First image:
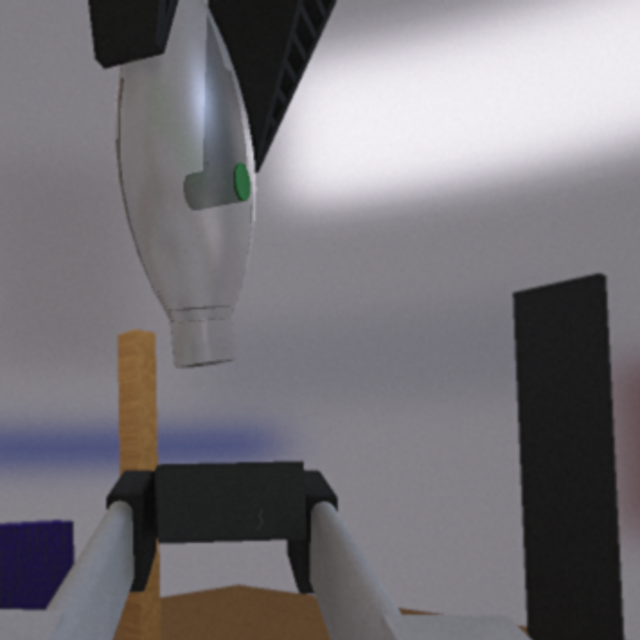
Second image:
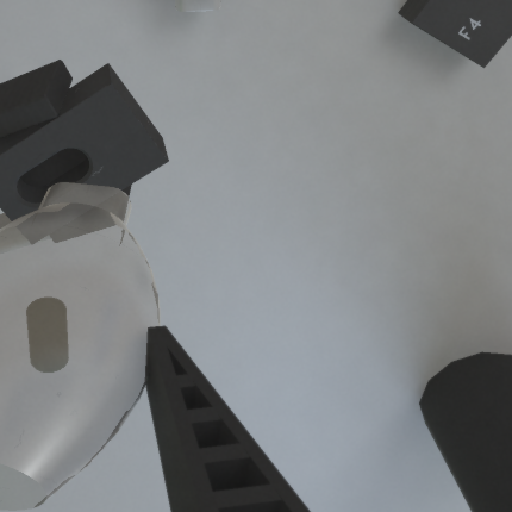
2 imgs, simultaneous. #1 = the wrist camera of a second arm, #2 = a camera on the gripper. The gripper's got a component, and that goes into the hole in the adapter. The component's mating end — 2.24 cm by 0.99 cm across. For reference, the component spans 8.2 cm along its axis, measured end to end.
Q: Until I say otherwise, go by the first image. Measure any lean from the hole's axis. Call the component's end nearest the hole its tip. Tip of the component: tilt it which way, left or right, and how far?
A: 3° to the left
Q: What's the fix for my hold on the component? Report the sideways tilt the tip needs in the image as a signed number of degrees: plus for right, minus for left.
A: -3°
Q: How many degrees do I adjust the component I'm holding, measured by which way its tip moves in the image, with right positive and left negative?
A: -3°
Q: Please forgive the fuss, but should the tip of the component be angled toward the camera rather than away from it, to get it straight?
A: Yes
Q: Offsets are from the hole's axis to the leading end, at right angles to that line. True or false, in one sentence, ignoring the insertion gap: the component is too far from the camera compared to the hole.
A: True, it is too far from the camera.
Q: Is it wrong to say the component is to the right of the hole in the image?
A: Yes
